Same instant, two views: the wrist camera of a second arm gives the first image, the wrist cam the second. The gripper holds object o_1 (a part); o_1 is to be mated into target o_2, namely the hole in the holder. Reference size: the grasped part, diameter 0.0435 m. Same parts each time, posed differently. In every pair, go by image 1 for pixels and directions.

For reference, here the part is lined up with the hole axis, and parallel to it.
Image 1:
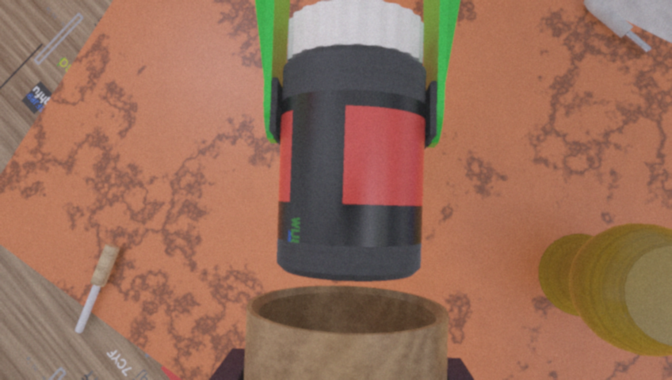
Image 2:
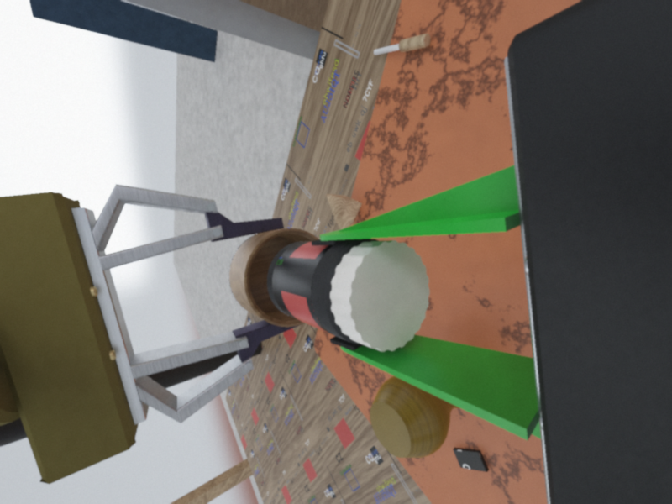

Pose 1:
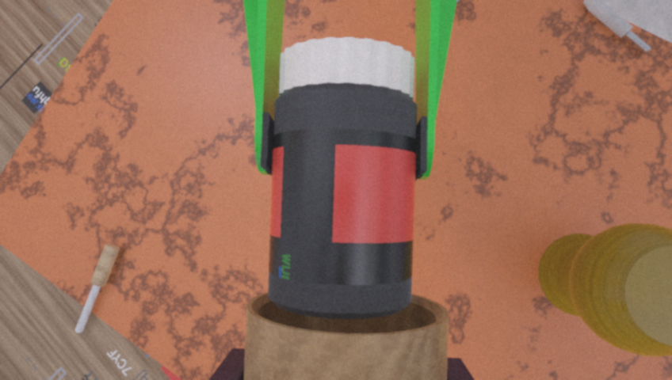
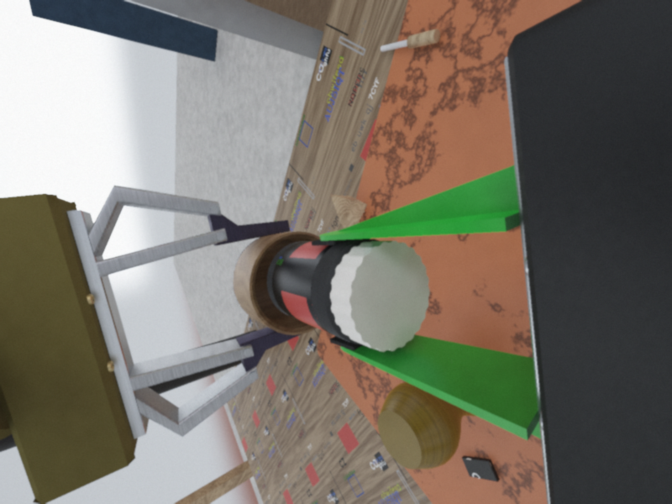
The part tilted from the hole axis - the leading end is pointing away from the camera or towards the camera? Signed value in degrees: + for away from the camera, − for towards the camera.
0

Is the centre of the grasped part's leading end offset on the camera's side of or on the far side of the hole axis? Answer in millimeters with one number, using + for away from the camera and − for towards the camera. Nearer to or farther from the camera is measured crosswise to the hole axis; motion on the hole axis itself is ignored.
1

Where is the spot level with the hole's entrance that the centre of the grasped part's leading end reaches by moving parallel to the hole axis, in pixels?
[339, 303]

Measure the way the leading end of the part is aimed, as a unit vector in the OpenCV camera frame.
[-0.03, 1.00, -0.02]

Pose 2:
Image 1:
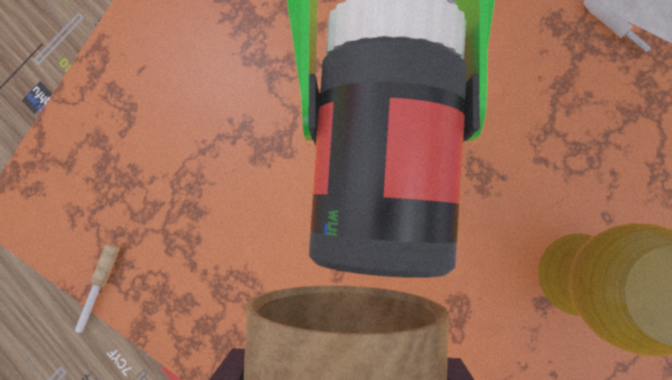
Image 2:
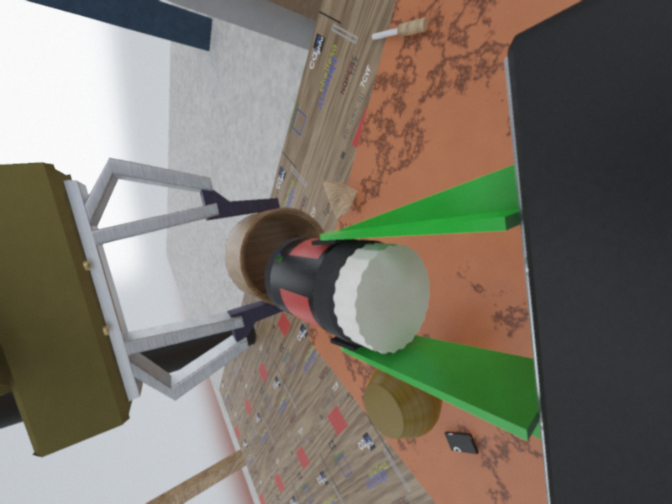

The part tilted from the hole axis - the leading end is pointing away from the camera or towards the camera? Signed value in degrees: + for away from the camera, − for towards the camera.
-1

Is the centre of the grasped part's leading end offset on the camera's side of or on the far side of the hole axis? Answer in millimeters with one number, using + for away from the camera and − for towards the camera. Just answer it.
-2

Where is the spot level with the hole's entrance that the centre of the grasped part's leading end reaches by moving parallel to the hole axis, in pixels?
[379, 307]

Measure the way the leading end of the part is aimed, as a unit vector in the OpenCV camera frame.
[-0.07, 1.00, -0.04]

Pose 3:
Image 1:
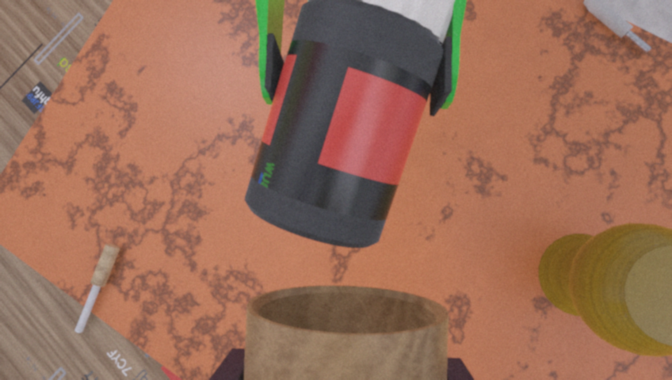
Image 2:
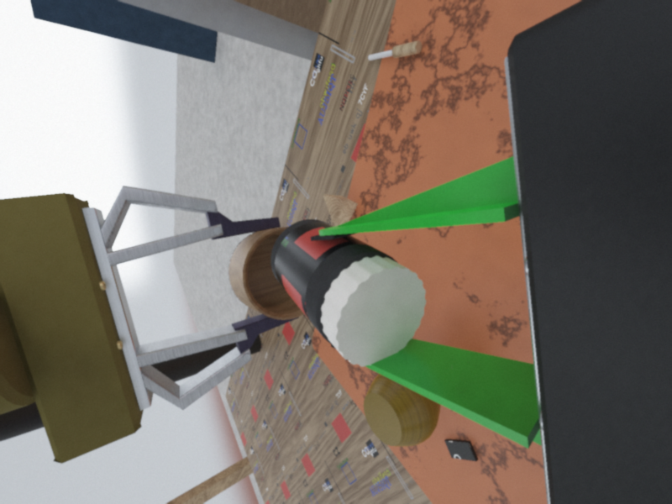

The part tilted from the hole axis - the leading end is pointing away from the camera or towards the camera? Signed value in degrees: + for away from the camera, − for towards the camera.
9

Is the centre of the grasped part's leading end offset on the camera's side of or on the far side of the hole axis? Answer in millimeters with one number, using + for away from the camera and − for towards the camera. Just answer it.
3

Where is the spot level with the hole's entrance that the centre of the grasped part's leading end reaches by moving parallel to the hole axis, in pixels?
[308, 301]

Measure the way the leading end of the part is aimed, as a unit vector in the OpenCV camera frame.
[-0.31, 0.94, 0.12]

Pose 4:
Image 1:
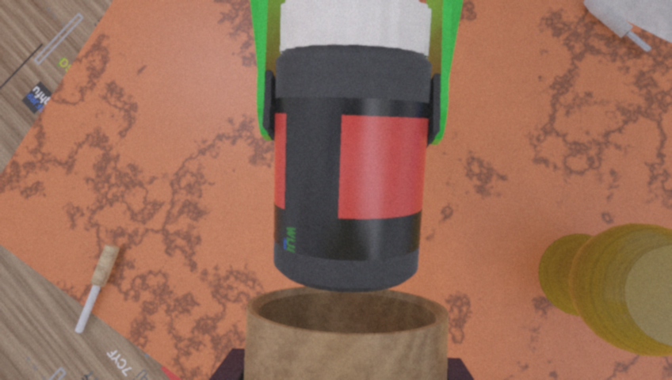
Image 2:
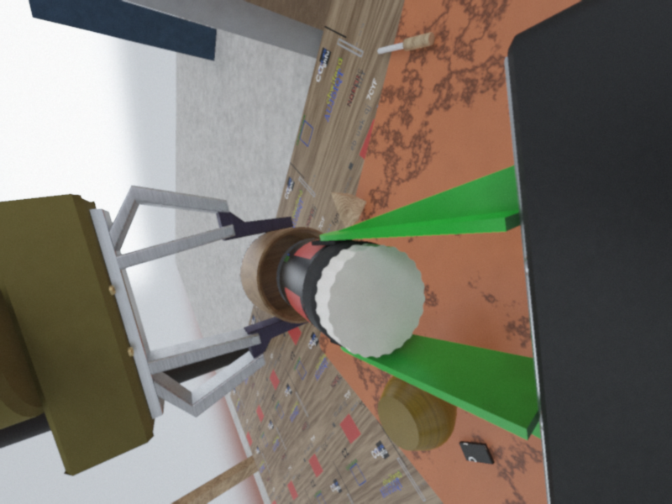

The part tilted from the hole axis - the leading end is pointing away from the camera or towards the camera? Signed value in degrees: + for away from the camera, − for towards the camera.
10

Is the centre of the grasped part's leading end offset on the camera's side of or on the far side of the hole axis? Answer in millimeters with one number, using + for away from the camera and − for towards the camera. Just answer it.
0

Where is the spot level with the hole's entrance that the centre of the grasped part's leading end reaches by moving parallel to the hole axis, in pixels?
[344, 304]

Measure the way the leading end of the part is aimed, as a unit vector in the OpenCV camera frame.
[-0.03, 0.99, 0.16]

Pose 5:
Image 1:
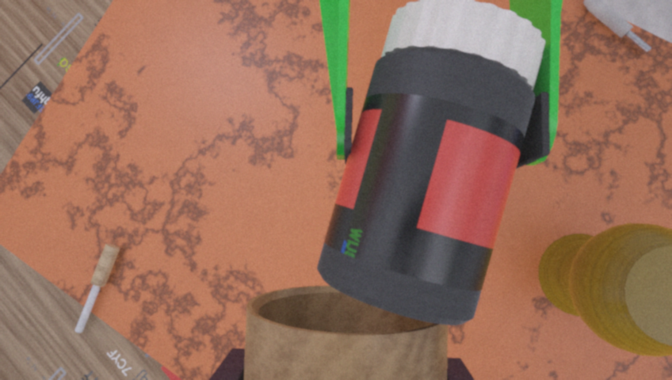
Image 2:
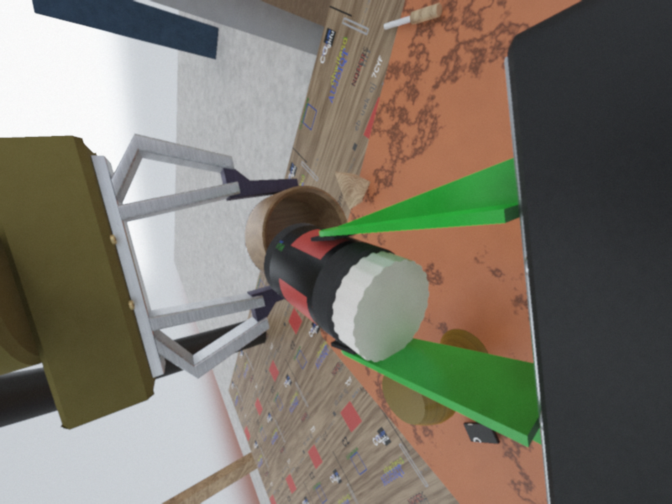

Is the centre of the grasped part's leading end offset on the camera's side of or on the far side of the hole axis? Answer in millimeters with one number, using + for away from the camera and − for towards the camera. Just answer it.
-13

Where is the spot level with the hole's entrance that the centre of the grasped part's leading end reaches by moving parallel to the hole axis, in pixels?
[390, 318]

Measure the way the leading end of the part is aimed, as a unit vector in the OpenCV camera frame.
[-0.28, 0.96, -0.02]
